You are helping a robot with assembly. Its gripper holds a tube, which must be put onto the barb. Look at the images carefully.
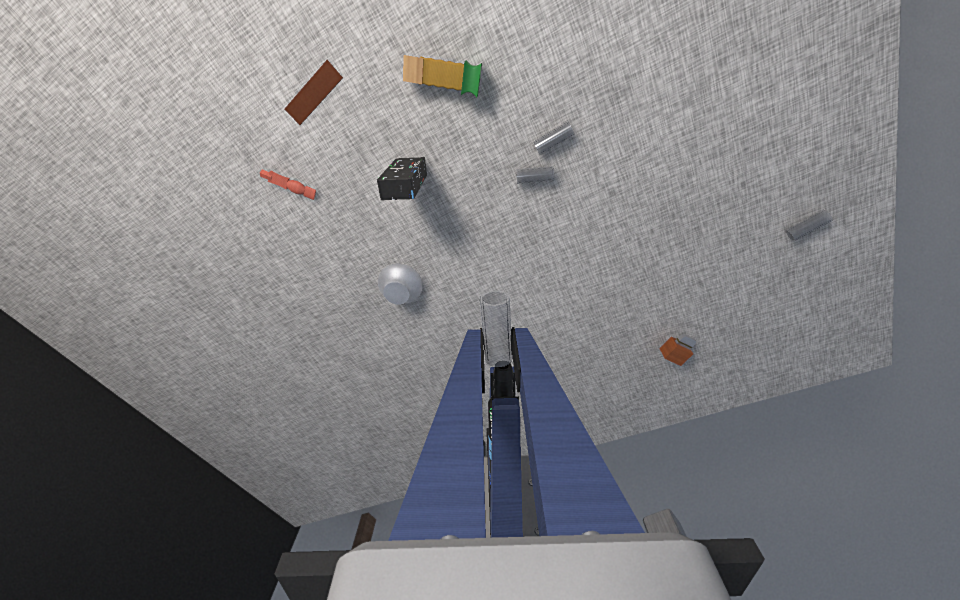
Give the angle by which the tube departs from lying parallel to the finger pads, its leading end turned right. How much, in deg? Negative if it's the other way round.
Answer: 2.9

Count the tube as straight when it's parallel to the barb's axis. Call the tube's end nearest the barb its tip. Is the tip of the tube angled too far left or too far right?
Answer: Too far right
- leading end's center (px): (498,358)
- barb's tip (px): (503,365)
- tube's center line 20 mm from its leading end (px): (496,326)
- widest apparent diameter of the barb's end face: 17 px
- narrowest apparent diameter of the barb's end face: 11 px
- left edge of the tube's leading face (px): (485,359)
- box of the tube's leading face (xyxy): [485, 350, 512, 367]
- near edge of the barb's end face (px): (503,371)
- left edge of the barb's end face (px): (495,365)
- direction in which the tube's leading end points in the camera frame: [0.08, 0.86, 0.51]
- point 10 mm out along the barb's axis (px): (503,350)
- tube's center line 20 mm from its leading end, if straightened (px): (498,325)
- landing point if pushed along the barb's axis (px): (498,365)
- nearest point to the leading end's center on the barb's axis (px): (503,358)
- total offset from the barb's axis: 2.3 mm
